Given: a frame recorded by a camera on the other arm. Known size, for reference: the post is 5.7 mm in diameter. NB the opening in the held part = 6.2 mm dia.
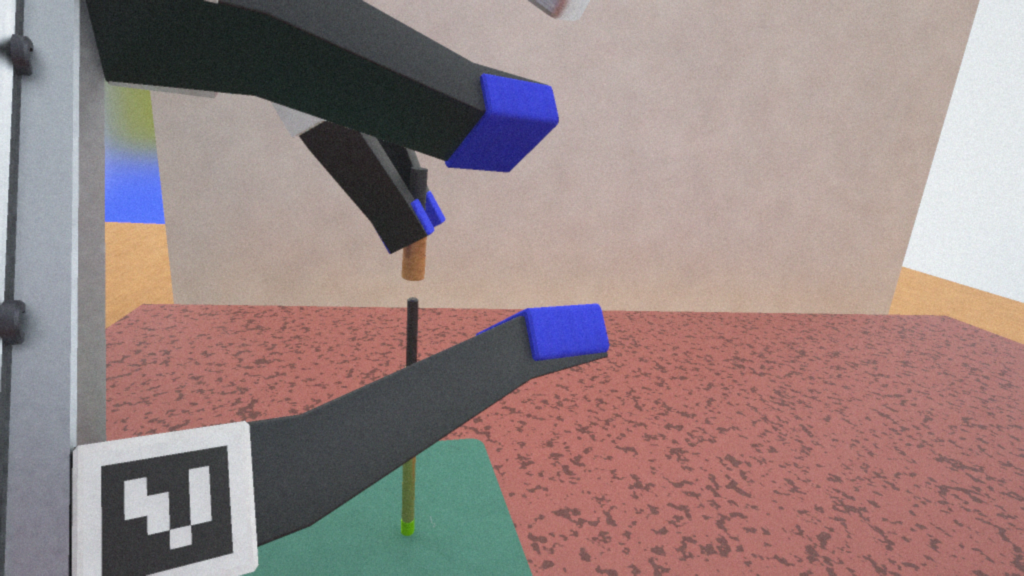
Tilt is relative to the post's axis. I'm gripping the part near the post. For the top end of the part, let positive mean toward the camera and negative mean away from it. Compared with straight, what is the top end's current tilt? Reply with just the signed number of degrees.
4
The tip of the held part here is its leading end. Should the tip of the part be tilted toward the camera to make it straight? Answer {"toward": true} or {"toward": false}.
{"toward": true}
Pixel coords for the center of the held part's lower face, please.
(412, 277)
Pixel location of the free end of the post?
(412, 298)
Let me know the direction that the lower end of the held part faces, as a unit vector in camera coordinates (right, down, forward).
[-0.12, 0.93, 0.34]
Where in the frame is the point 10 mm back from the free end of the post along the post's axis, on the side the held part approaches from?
(413, 279)
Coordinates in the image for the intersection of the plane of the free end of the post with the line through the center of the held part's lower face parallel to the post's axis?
(412, 298)
